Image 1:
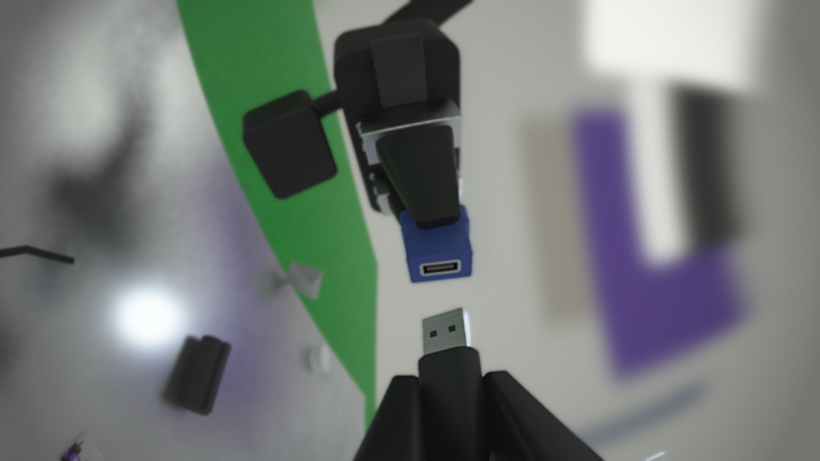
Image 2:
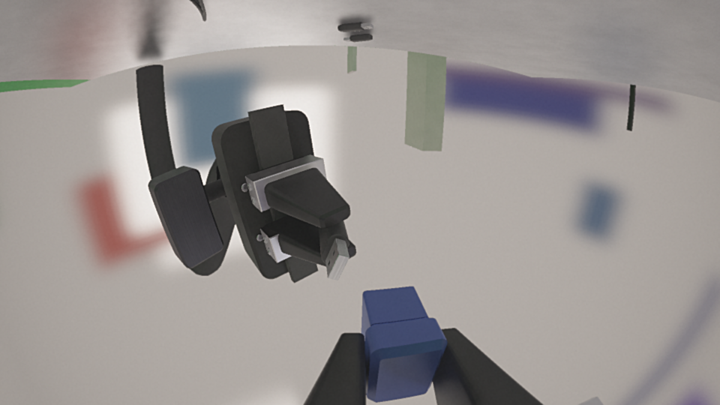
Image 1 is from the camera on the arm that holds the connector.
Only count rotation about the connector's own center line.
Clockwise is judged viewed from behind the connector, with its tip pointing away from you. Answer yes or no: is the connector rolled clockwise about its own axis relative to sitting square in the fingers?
No
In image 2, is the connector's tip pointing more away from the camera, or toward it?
Toward
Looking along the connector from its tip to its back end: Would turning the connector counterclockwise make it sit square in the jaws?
Yes
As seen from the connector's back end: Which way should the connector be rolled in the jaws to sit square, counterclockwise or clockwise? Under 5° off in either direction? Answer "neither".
Clockwise
